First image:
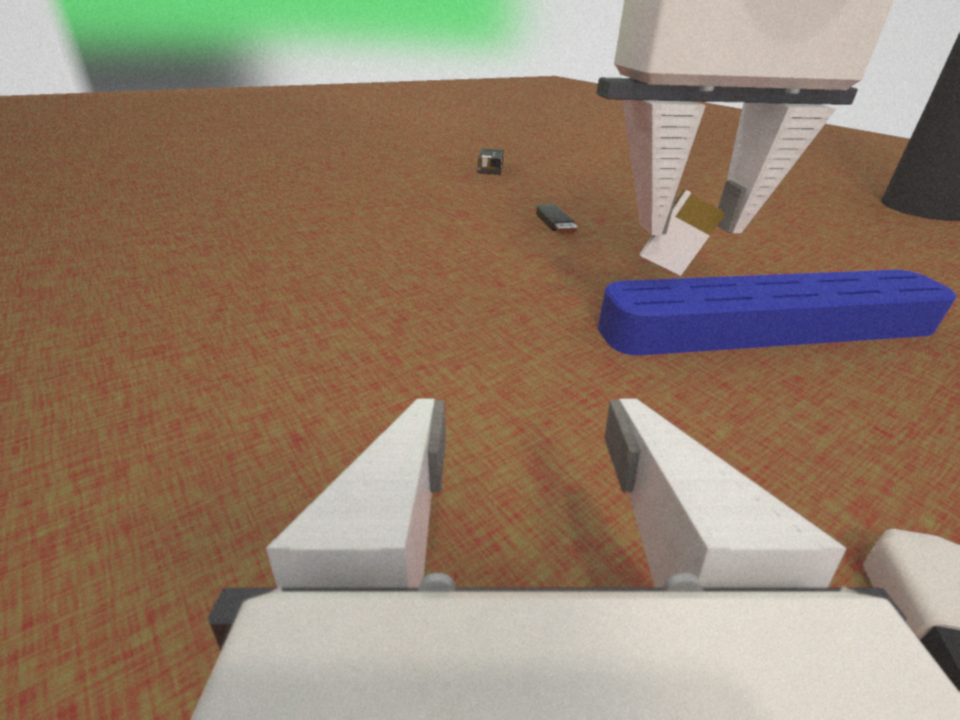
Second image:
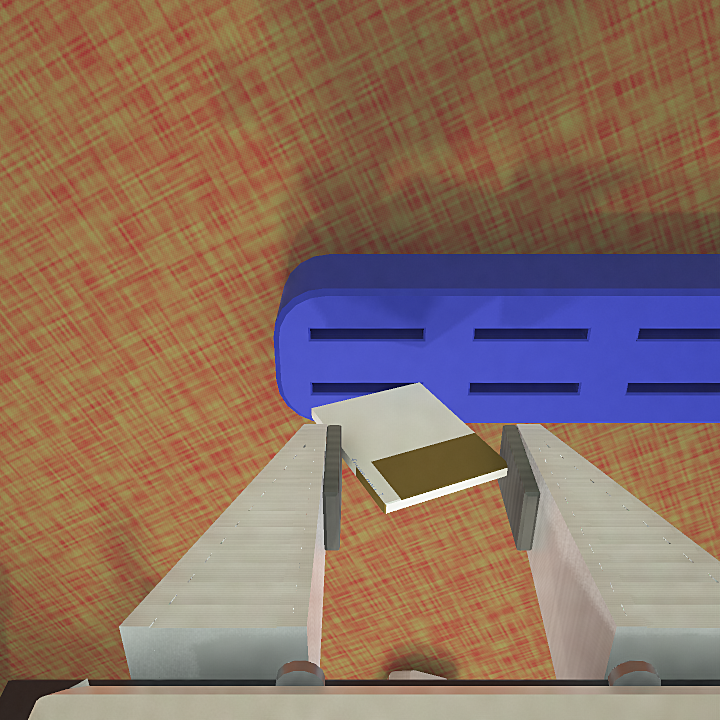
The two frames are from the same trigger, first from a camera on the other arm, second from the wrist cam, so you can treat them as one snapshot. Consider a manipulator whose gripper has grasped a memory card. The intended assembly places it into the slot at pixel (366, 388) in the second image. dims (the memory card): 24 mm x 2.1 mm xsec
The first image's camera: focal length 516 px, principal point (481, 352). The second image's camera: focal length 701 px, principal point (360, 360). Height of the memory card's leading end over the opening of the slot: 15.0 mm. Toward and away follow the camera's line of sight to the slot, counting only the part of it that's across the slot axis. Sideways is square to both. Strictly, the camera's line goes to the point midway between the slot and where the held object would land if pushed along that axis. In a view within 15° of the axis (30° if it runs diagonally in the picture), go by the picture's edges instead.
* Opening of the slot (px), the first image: (659, 301)
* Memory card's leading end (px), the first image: (660, 265)
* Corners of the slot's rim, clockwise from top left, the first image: (632, 301), (682, 299), (685, 302), (635, 304)
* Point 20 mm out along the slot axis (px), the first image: (669, 261)
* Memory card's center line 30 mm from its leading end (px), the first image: (702, 205)
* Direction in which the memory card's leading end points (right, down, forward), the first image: [-0.45, 0.78, 0.42]
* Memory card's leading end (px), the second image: (366, 398)
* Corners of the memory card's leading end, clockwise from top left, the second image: (311, 407), (419, 381), (418, 390), (311, 416)
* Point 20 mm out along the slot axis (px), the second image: (367, 439)
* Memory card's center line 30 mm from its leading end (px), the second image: (443, 482)
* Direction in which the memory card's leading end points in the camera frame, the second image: [-0.42, -0.42, 0.80]
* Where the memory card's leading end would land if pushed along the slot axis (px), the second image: (366, 363)
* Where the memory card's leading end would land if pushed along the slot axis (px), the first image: (652, 295)
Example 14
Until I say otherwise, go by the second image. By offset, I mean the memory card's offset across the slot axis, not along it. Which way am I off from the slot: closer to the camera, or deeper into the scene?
Closer to the camera.
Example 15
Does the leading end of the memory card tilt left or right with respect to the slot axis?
Left
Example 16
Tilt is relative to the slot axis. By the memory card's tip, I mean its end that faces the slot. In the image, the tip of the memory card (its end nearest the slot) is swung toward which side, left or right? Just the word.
left
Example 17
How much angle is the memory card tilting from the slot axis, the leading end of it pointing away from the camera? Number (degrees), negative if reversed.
0
